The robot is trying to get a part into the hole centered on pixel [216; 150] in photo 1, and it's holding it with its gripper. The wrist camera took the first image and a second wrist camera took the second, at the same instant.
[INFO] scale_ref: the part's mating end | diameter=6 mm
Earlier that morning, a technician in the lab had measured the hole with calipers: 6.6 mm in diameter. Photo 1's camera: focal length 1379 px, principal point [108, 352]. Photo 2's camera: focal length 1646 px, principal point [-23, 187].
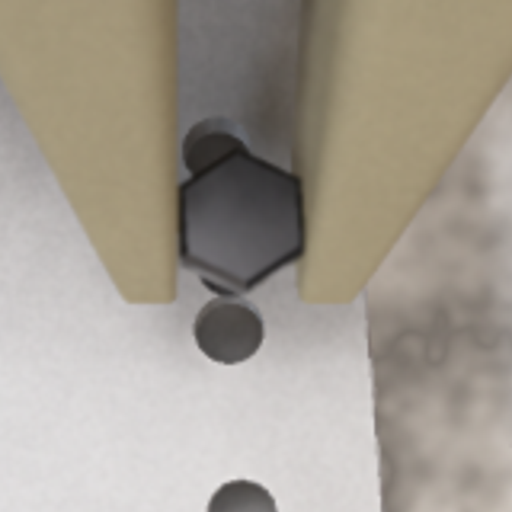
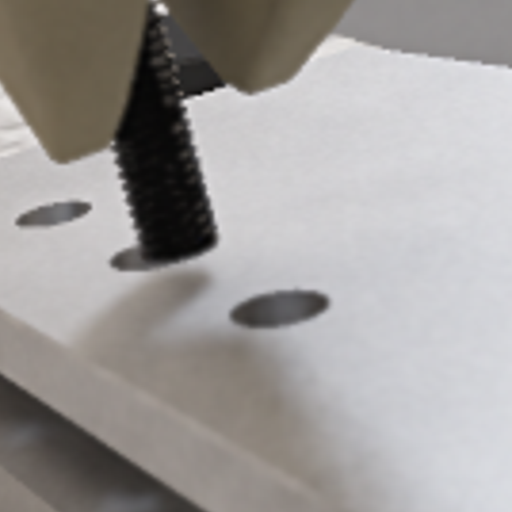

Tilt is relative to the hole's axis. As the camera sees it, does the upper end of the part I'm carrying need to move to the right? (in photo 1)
No
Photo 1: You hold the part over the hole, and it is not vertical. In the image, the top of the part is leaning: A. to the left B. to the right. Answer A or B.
B
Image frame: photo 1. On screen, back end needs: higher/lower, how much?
Higher, 2.4°
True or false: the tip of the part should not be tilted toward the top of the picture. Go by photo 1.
True
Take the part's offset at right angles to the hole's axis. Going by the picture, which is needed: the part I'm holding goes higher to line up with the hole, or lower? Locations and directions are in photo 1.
higher
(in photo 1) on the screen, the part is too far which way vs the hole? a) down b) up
a
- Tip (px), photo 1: [228, 265]
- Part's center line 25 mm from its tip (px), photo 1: [241, 218]
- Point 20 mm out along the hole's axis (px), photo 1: [207, 84]
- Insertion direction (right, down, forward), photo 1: [0.11, 0.12, 0.99]
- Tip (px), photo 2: [181, 250]
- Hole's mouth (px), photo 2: [279, 308]
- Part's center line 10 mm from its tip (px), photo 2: [145, 116]
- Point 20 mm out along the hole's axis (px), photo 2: [227, 7]
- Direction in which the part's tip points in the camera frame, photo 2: [0.28, 0.93, 0.23]
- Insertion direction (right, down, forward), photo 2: [0.21, 0.94, 0.26]
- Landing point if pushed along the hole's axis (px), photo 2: [185, 273]
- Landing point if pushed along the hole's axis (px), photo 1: [229, 269]
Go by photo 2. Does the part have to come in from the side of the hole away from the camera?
Yes
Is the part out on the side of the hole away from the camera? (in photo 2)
Yes
